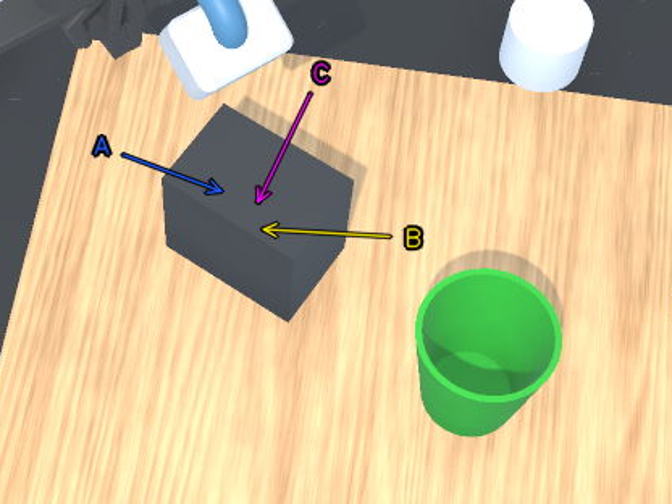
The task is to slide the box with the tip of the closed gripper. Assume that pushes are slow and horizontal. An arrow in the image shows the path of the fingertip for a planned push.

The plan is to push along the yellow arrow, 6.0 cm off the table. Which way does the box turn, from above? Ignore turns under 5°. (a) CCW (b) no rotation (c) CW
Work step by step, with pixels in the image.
The push goes from (390, 236) to (263, 229).
In the image, it goes mostly left.
The center of mass is at (256, 214). Projected to the push's height, it's at (257, 196).
The push's line passes below the center of mass.
Pushing left, below the center of mass, turns it clockwise.
Answer: c
